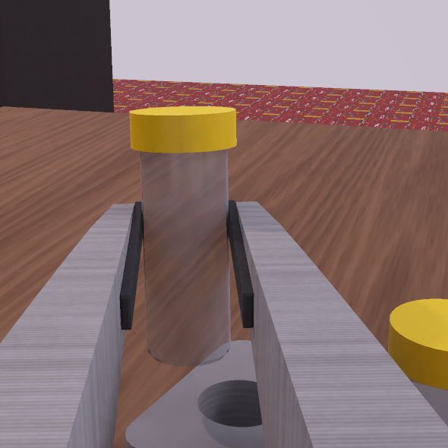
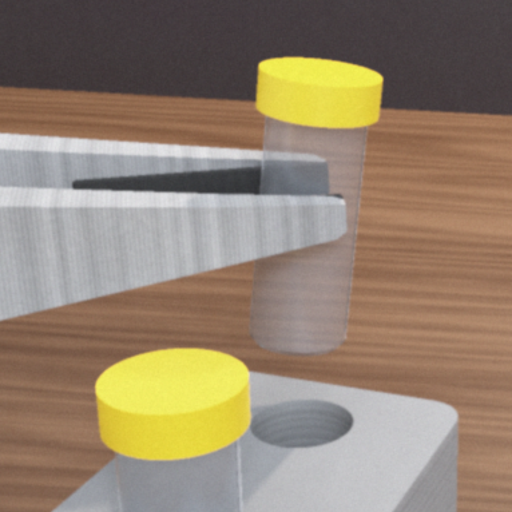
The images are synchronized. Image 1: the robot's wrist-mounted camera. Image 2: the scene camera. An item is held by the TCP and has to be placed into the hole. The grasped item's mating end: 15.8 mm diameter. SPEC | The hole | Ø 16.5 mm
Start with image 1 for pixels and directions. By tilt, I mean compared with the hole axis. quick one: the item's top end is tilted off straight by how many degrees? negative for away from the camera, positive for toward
-6°
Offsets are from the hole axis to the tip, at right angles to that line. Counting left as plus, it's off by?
10 mm
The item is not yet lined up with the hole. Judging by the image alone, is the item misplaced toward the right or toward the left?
Toward the left
